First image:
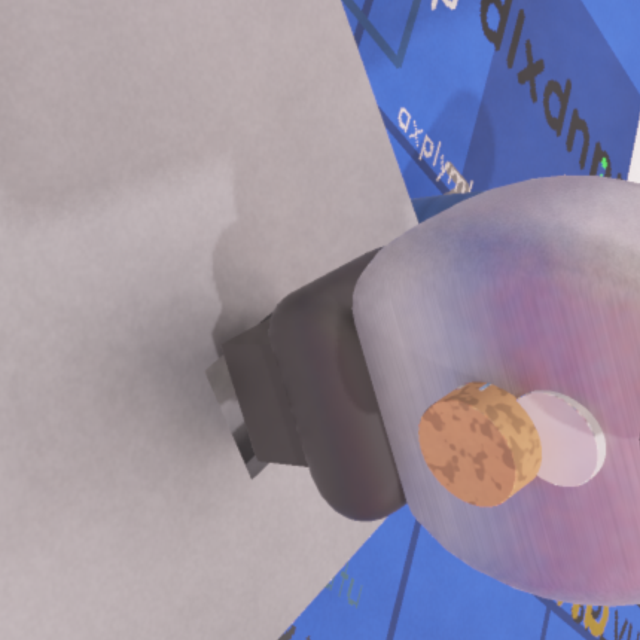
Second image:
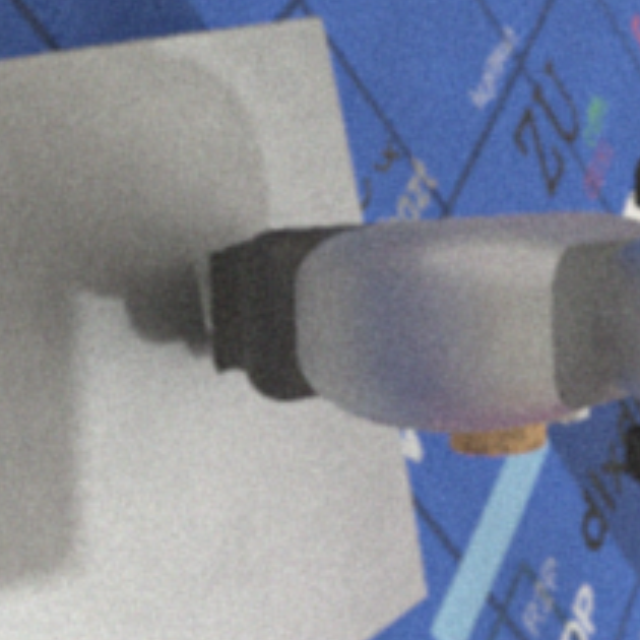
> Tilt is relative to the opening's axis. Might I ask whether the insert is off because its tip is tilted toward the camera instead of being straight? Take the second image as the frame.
No

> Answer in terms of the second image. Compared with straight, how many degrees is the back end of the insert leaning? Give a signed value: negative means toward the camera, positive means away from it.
-4°

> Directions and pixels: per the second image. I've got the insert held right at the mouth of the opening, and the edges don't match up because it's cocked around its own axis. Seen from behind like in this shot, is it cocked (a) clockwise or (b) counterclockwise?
a

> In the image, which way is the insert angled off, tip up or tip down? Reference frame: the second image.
Tip up

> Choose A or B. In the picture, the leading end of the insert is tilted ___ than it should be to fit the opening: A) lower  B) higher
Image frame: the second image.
B

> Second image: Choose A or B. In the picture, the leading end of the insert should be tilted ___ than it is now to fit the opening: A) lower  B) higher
A

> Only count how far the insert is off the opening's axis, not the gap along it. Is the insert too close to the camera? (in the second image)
Yes.

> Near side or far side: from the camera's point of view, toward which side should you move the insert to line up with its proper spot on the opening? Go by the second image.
Far side

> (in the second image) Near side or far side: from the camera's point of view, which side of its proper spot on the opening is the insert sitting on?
Near side
